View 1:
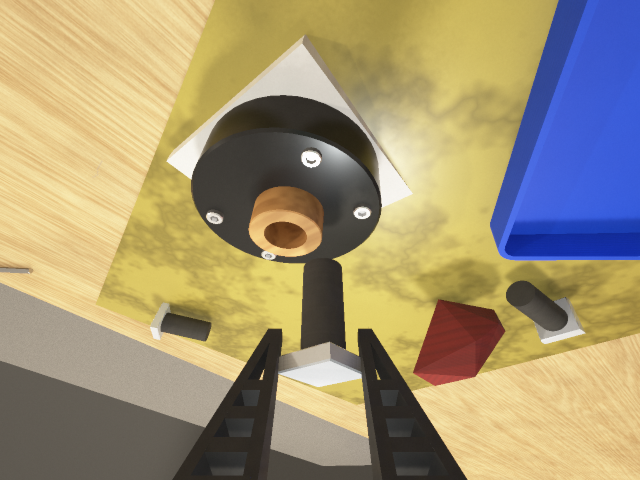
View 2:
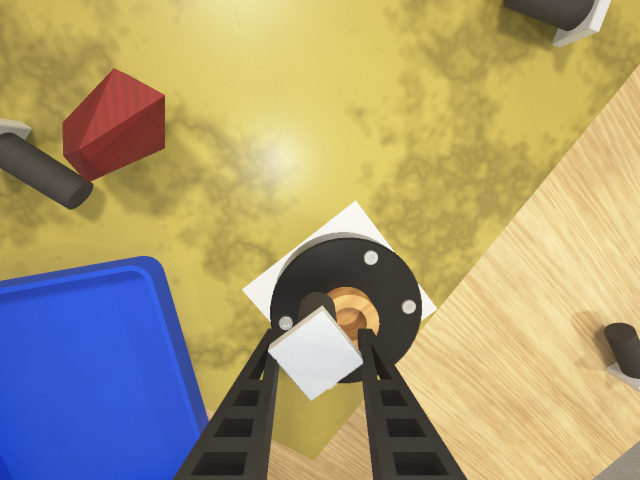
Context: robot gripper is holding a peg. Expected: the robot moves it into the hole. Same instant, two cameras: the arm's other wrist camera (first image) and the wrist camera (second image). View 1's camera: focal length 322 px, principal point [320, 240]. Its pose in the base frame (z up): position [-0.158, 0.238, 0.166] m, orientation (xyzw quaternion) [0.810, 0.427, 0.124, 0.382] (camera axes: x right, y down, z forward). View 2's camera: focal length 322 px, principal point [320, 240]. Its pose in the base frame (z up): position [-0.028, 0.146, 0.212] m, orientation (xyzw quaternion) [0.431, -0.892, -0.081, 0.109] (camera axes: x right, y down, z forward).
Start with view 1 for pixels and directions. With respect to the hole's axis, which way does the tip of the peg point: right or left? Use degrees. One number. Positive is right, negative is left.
-3
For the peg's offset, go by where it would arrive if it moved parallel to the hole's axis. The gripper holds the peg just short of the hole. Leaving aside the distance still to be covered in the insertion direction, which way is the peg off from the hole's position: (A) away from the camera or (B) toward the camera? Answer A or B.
A
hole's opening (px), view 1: [285, 235]
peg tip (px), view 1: [322, 268]
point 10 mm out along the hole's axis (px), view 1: [281, 257]
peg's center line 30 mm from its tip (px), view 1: [323, 345]
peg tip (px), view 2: [317, 309]
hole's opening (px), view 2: [349, 324]
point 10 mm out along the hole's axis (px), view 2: [352, 334]
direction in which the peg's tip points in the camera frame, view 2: [0.00, -0.16, 0.99]
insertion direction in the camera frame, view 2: [-0.06, -0.16, 0.99]
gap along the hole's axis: 7 mm
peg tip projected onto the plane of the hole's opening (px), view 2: [316, 303]
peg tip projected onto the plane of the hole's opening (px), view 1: [323, 253]
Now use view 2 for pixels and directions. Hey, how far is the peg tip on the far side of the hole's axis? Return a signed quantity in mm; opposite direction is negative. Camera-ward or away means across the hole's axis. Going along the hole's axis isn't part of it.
-14
